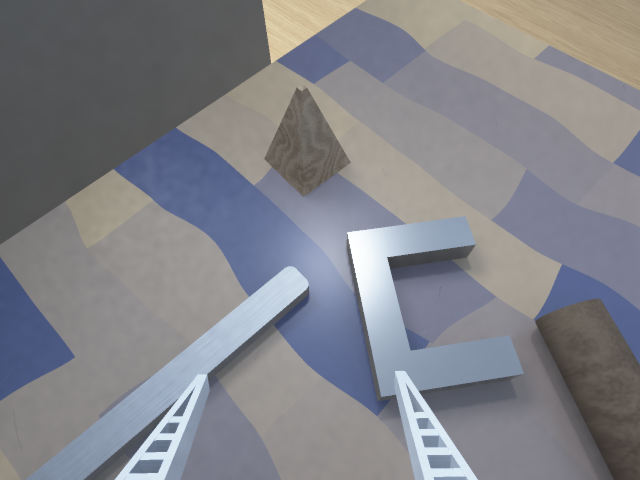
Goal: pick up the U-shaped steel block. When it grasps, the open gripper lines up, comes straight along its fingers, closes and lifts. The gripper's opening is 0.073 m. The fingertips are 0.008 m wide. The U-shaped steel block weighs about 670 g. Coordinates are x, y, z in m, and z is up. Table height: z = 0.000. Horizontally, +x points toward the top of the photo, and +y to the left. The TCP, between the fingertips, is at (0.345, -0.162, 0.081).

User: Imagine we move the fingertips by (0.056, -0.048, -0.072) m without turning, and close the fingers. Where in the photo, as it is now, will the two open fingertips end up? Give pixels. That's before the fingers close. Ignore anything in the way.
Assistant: (329, 304) and (448, 302)

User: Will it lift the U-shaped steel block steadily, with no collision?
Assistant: Yes

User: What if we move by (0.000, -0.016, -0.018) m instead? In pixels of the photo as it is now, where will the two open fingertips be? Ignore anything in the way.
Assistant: (256, 389) and (425, 386)

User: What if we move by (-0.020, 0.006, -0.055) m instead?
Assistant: (220, 444) and (370, 441)

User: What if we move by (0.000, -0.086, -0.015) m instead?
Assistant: (420, 387) and (595, 384)

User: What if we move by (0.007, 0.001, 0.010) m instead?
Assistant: (201, 359) and (393, 355)

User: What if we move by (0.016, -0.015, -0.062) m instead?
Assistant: (269, 369) and (403, 367)

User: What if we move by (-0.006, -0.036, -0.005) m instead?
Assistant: (300, 399) and (486, 396)

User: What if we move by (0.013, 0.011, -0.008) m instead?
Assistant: (191, 352) and (362, 349)
